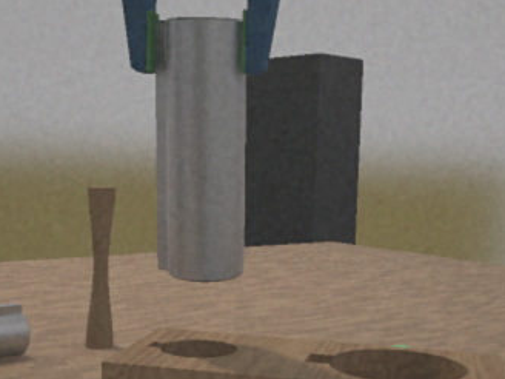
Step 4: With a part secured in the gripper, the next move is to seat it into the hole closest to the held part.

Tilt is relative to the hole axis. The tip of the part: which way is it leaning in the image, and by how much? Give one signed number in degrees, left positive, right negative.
-1.5°
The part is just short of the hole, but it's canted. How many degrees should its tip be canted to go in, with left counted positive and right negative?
+1.5°
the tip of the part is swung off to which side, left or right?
right
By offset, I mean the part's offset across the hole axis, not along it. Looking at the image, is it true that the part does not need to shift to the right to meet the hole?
Yes
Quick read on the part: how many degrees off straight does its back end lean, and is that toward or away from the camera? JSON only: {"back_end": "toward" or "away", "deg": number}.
{"back_end": "toward", "deg": 5.5}
